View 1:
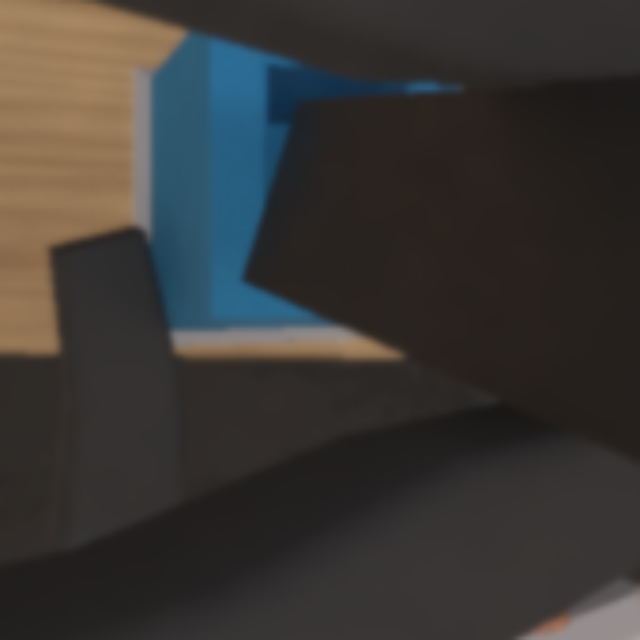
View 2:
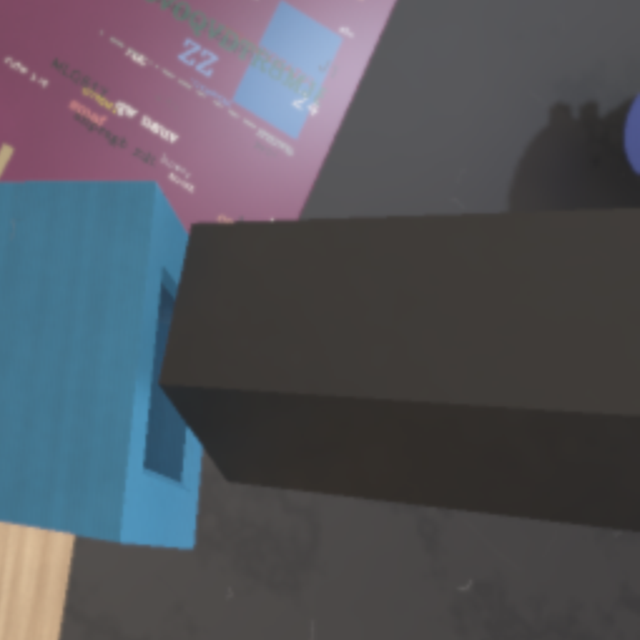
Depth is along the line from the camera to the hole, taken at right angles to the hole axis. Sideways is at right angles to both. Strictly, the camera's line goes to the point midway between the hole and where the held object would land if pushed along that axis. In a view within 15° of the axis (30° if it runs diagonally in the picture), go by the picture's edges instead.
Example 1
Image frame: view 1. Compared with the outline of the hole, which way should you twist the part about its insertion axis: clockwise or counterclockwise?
Twist it counterclockwise.
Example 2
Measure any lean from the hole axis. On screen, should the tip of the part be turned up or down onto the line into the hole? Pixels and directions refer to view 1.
down
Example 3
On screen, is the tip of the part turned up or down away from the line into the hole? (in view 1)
up
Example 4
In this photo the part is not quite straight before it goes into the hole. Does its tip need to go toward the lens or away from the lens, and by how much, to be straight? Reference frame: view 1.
Toward the lens, 4°
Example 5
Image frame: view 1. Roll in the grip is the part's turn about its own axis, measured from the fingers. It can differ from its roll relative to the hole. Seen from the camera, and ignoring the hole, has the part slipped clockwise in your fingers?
Yes
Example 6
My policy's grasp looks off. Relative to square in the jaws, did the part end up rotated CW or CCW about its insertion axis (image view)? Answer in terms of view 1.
CW
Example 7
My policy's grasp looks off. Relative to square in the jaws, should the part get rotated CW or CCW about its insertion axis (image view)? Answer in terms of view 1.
CCW
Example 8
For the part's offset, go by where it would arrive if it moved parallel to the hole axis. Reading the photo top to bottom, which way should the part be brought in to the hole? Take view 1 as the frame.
Toward the top
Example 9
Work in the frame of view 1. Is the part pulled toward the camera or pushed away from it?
pulled
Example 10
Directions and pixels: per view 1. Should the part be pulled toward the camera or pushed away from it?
pushed
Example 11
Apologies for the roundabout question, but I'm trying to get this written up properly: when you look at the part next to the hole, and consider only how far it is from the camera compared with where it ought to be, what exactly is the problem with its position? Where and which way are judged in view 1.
It's too close to the camera
